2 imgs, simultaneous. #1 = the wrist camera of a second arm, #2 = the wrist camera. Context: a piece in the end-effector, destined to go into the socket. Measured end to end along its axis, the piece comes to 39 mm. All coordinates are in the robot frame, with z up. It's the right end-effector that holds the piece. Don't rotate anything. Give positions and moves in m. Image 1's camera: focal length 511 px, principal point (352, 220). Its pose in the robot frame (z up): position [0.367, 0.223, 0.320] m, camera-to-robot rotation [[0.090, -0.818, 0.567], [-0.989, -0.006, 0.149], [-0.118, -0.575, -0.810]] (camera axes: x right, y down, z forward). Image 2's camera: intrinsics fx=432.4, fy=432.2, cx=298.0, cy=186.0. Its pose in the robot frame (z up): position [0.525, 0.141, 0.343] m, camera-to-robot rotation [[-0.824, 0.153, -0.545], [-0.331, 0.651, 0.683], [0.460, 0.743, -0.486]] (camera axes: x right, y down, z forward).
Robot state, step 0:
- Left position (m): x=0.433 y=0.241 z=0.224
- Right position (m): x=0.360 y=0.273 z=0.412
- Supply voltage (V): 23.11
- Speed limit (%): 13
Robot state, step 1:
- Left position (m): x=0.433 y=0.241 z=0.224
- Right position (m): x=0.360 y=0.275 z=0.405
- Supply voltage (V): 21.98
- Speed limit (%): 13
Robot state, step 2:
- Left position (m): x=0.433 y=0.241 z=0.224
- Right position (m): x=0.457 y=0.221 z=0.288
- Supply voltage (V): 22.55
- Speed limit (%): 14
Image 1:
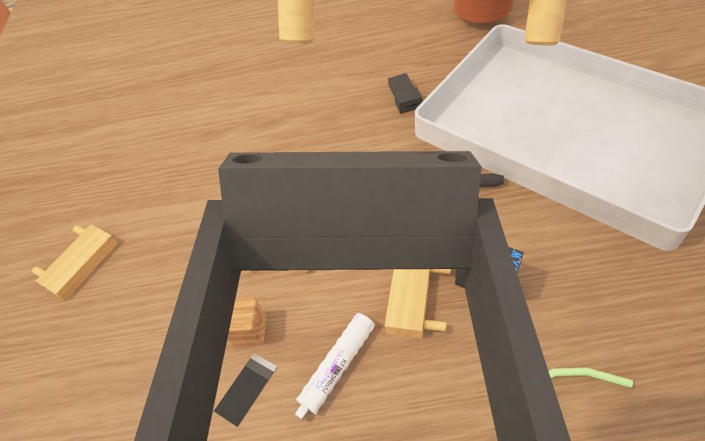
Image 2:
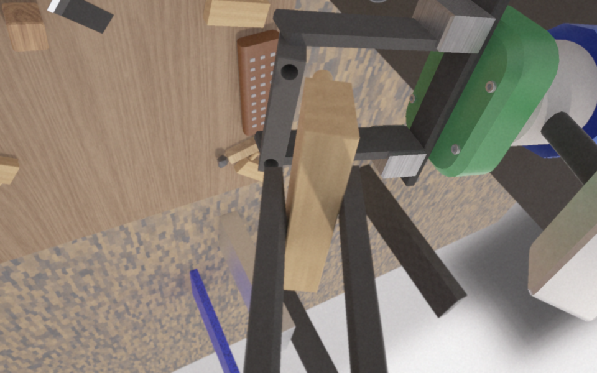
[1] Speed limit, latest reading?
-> 14%

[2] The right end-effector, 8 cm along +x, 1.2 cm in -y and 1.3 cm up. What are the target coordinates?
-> x=0.537 y=0.209 z=0.301

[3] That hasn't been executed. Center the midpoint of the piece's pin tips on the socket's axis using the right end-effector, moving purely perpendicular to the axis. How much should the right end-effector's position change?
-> x=0.007 y=0.014 z=-0.003
